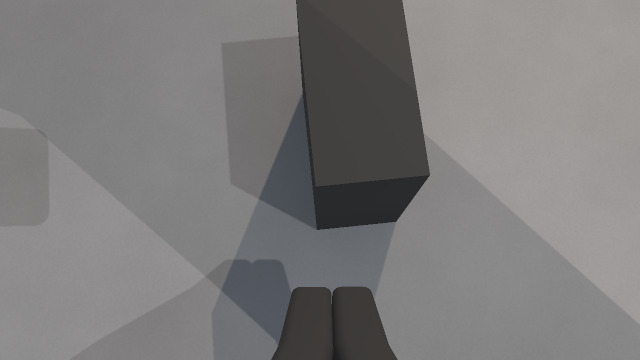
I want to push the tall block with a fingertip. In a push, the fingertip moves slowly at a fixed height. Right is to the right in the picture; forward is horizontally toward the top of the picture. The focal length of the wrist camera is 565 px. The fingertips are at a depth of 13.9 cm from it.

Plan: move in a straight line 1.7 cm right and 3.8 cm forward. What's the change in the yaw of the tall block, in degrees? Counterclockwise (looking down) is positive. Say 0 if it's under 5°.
9

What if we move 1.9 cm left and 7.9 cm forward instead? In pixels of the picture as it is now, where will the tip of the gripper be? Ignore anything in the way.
[262, 35]

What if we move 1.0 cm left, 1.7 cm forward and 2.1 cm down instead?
[295, 262]

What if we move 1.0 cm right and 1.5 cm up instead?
[376, 324]
